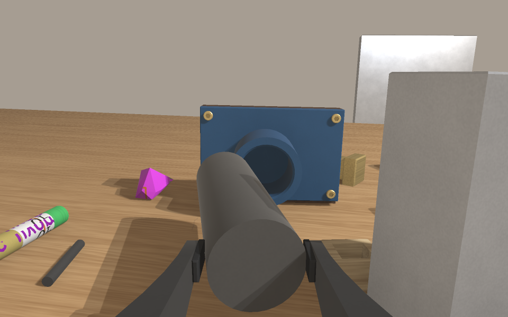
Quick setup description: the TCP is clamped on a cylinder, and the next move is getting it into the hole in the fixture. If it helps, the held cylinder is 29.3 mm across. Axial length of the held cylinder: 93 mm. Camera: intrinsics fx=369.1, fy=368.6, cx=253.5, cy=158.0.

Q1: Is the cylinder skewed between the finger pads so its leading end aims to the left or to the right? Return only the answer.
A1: Left
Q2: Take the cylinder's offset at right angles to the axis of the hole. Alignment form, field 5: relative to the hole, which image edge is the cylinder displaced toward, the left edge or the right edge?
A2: Left edge
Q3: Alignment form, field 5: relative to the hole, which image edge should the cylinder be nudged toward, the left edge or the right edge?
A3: Right edge
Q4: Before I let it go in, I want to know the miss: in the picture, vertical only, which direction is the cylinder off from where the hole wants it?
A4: Up
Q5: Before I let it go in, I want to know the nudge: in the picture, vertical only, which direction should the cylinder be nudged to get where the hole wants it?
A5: Down
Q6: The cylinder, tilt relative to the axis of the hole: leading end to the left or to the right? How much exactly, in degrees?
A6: 10° left
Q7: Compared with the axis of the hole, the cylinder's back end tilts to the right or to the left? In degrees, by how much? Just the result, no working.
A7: 10° right
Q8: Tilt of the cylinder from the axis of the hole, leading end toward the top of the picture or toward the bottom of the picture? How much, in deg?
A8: 0°
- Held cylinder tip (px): [224, 178]
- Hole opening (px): [266, 172]
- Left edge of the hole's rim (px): [239, 172]
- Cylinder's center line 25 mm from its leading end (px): [230, 193]
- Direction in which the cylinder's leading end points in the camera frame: [-0.18, -0.22, 0.96]
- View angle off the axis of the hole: 15°
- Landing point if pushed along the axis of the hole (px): [226, 170]
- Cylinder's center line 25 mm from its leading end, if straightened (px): [220, 193]
